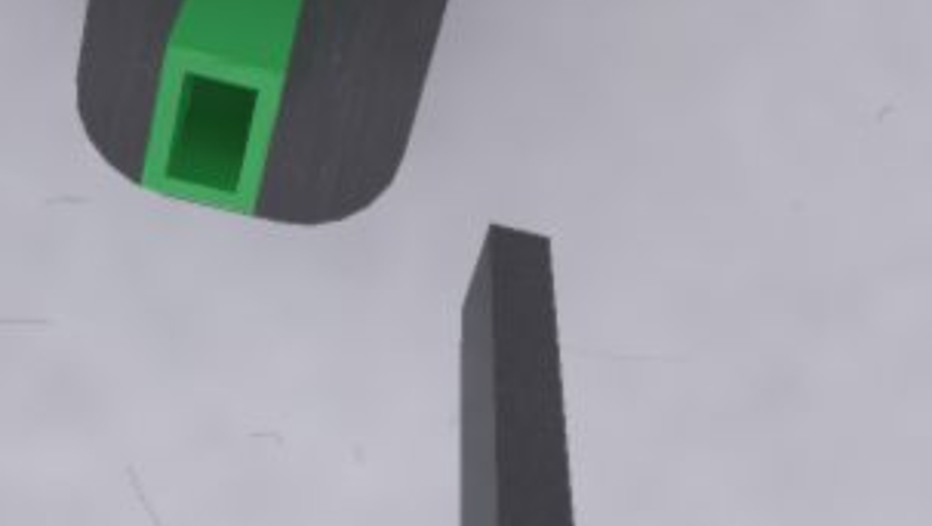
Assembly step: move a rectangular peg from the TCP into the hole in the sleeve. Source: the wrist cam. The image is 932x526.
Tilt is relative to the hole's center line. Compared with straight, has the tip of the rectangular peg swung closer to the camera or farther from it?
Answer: closer
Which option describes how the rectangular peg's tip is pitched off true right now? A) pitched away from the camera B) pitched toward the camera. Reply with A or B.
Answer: B
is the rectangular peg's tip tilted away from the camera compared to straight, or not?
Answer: no
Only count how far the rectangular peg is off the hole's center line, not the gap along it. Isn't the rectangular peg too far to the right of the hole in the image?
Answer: Yes
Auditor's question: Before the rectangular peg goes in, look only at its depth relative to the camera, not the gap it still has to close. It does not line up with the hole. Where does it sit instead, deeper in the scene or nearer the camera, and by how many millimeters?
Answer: Deeper in the scene, 5.3 mm
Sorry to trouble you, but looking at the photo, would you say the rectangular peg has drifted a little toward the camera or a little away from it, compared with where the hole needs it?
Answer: away
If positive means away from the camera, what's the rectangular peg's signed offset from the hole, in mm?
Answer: +5.3 mm
